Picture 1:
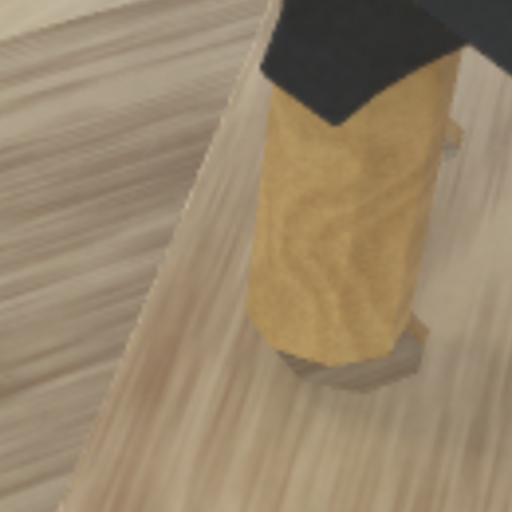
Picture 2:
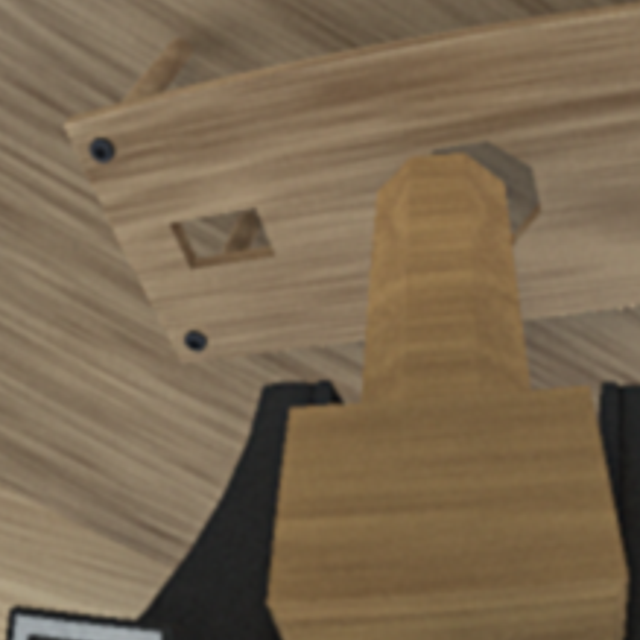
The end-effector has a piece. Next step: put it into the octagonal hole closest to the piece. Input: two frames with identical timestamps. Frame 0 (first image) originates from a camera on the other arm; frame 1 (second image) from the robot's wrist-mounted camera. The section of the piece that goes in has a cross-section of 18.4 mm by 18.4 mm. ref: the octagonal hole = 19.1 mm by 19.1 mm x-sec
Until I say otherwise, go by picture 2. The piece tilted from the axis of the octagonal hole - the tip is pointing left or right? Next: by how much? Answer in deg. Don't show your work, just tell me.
Left, 7°

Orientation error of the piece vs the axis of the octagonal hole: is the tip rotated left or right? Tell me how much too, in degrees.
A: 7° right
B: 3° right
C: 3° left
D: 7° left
D

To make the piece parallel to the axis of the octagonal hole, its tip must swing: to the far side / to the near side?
Near side

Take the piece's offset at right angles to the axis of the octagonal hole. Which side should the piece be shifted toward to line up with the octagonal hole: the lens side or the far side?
the far side

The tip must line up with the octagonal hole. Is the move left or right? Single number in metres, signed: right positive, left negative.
0.004
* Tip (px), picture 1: (326, 316)
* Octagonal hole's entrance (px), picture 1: (348, 335)
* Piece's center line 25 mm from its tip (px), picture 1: (355, 134)
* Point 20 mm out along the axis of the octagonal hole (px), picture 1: (367, 209)
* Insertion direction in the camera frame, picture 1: [-0.02, 0.64, 0.77]
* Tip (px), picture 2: (442, 210)
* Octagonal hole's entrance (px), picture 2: (475, 198)
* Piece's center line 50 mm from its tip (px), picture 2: (450, 466)
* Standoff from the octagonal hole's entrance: 0.006 m
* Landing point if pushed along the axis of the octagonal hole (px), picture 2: (446, 188)
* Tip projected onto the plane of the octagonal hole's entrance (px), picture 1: (321, 351)
